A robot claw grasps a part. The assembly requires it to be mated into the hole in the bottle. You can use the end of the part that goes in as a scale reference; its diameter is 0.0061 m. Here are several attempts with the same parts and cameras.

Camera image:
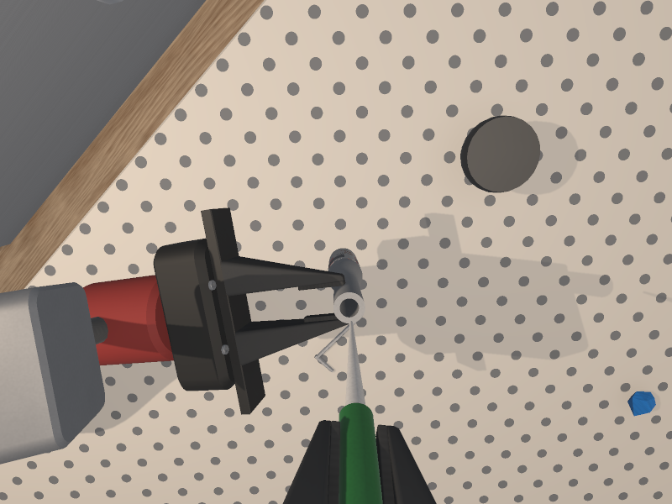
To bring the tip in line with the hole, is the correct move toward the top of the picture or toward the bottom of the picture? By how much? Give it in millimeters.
up, 0.5 mm
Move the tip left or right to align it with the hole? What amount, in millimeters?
left, 0.1 mm
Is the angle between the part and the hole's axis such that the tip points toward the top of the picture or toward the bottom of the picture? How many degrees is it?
up, 11°

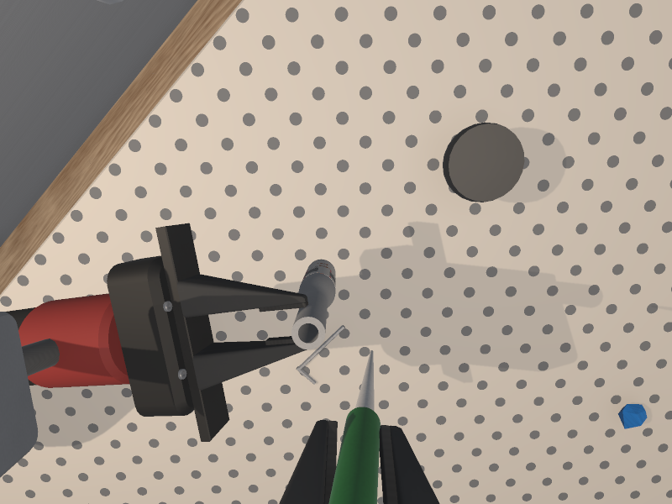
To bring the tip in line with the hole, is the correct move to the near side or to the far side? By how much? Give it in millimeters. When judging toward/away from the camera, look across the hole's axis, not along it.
near side, 5.5 mm
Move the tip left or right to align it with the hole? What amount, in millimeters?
left, 26.0 mm

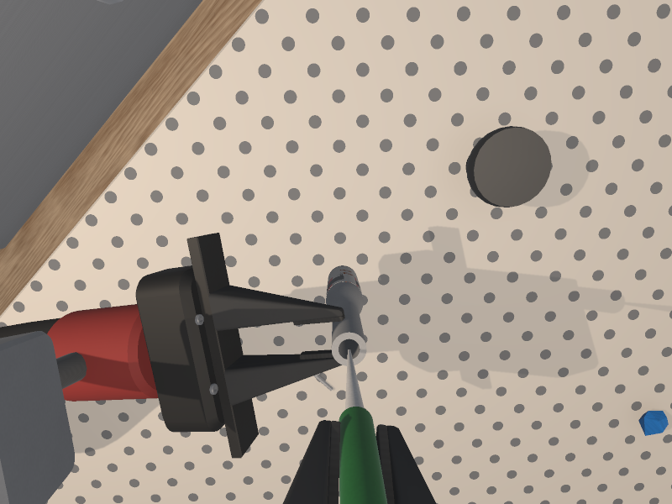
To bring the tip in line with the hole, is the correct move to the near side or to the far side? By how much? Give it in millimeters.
0.0 mm
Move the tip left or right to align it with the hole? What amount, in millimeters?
0.0 mm
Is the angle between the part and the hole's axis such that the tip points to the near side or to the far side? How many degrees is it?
0°

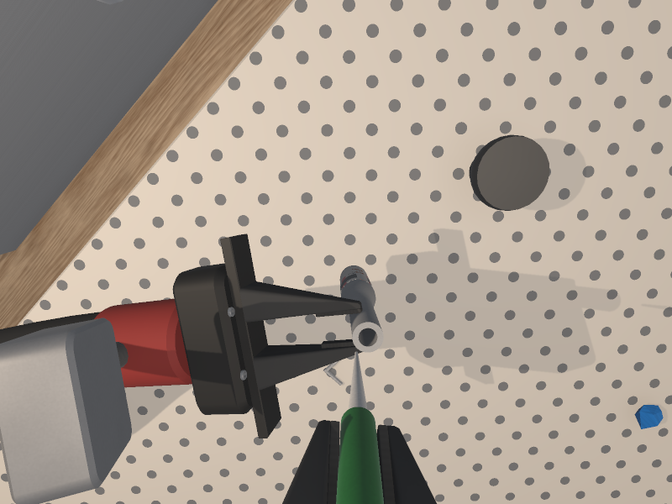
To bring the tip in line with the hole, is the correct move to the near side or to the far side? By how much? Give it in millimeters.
far side, 1.9 mm
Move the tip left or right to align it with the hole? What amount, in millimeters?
right, 6.1 mm
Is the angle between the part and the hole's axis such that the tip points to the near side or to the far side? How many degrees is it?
far side, 1°
